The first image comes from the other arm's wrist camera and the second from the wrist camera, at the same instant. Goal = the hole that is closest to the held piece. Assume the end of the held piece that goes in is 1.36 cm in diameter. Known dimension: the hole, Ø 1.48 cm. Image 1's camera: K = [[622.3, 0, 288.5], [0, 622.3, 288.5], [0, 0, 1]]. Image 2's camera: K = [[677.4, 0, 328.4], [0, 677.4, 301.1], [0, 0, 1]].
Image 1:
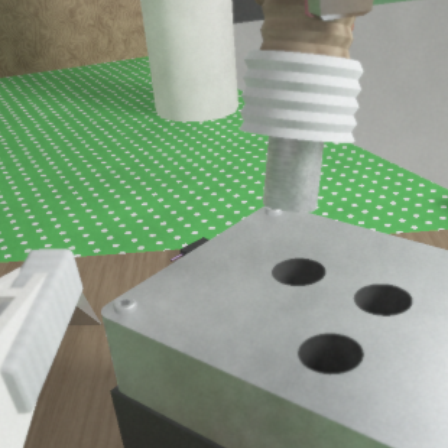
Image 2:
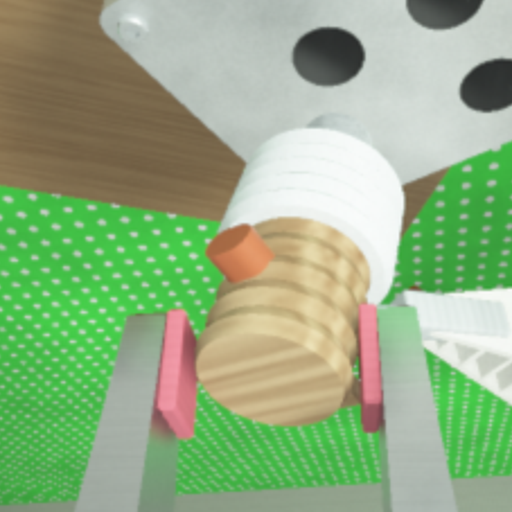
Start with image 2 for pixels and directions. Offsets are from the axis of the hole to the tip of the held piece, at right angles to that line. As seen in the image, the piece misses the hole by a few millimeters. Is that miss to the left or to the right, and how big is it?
To the right, 1.2 mm
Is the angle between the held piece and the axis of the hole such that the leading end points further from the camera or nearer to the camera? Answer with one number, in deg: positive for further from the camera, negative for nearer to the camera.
13
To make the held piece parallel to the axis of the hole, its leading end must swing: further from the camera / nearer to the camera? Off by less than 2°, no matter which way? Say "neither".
Nearer
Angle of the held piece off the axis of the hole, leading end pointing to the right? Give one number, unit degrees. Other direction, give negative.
11
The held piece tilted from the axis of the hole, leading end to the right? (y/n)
Yes
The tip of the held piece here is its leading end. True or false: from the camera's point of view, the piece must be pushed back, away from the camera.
False
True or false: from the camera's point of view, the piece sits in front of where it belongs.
False
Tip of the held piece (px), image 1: (289, 207)
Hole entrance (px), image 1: (298, 271)
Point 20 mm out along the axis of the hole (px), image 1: (297, 204)
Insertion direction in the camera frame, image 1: [0.03, 0.84, 0.54]
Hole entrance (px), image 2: (328, 58)
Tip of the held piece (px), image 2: (338, 142)
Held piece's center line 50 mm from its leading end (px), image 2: (281, 342)
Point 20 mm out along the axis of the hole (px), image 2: (331, 130)
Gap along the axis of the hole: 20.5 mm
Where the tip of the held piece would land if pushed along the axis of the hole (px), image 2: (335, 68)
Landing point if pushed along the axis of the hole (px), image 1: (291, 276)
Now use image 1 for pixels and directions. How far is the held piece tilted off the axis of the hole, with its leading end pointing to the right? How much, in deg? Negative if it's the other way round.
-7
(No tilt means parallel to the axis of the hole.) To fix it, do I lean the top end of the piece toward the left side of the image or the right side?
Left side
